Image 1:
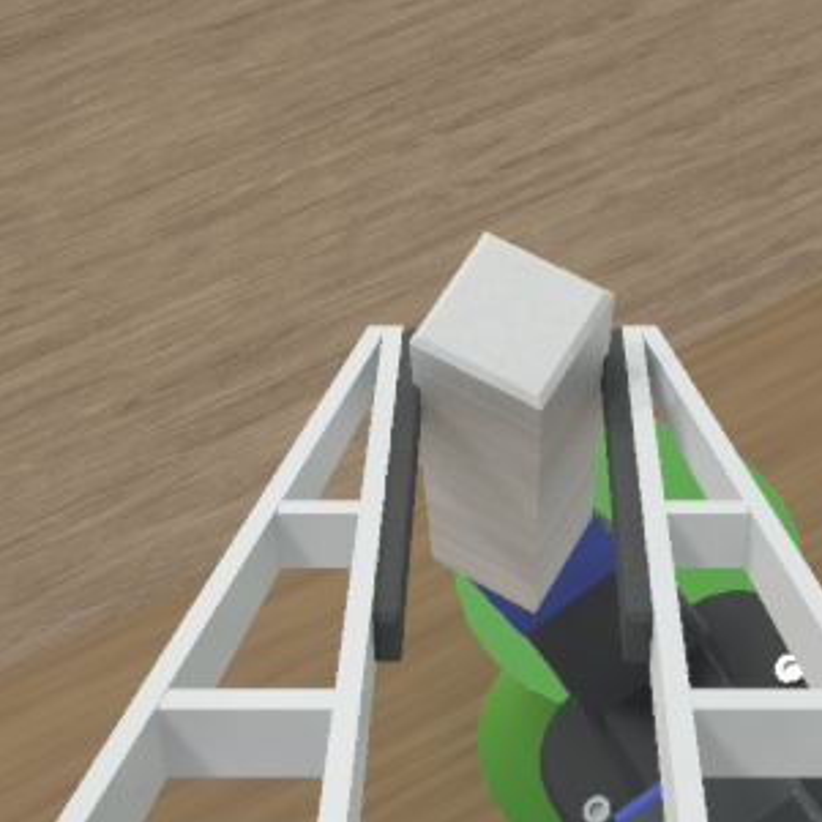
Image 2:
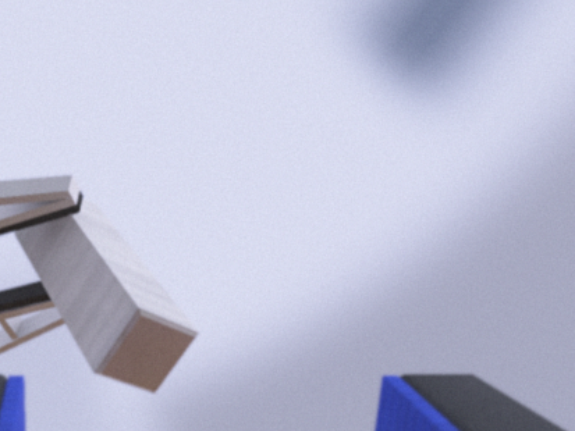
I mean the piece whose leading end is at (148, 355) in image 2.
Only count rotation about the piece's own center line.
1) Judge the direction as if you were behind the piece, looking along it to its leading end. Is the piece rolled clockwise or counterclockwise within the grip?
clockwise

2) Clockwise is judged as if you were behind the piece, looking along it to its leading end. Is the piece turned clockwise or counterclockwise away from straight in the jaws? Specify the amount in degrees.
clockwise, 30°

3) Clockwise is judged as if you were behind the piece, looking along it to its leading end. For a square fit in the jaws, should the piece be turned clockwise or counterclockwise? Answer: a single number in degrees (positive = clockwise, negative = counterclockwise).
-30

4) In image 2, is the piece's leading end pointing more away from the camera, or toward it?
toward
